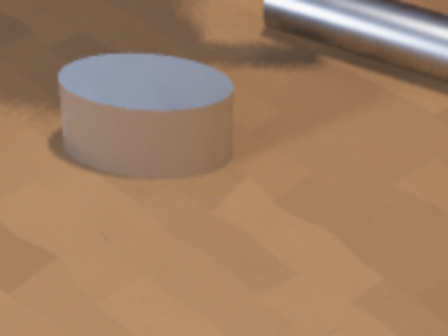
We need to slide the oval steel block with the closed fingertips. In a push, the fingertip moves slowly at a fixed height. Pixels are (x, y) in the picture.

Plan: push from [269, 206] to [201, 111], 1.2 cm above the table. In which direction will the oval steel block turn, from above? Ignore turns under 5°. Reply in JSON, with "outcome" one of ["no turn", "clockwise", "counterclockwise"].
{"outcome": "counterclockwise"}
